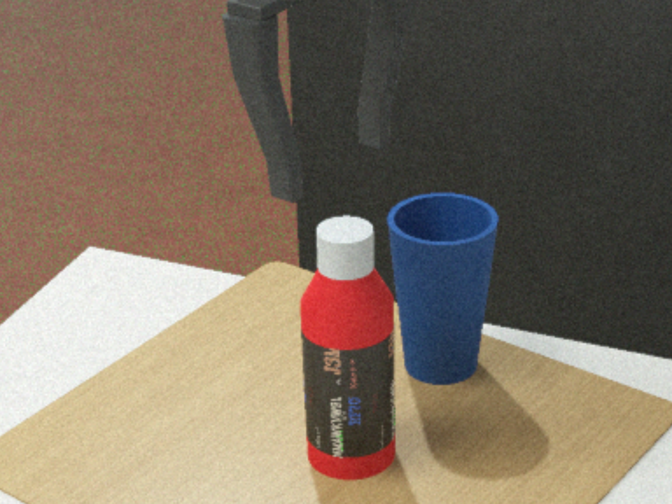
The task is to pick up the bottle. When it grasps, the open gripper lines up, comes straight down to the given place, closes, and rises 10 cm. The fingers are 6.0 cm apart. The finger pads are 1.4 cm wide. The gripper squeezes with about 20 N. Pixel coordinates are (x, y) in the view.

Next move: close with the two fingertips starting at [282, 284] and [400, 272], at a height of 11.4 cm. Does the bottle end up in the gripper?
Yes
